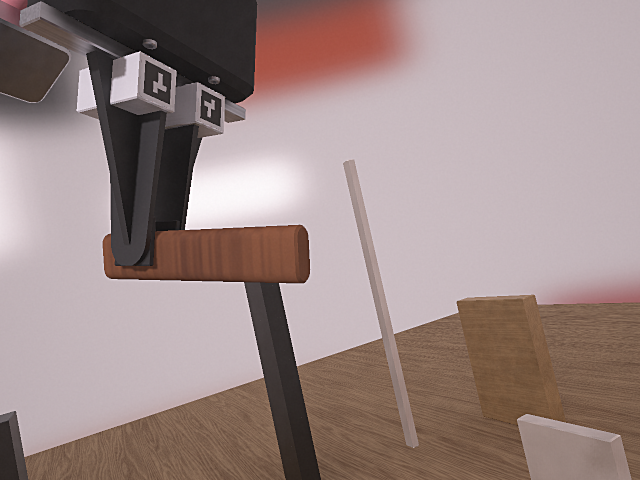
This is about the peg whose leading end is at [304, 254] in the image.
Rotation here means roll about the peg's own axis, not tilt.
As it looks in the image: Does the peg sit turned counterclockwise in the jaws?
yes
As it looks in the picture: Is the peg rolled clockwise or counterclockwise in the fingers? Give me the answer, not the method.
counterclockwise
